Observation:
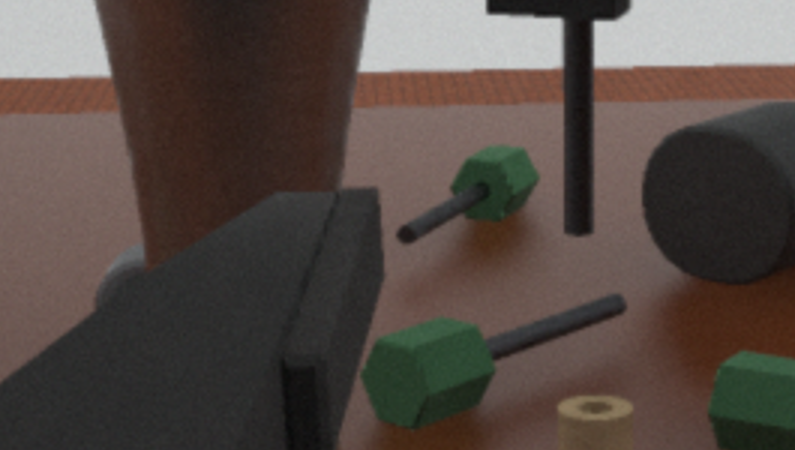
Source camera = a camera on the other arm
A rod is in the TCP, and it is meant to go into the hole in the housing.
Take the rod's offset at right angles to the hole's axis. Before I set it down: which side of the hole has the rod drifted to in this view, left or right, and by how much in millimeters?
Left, 2 millimeters
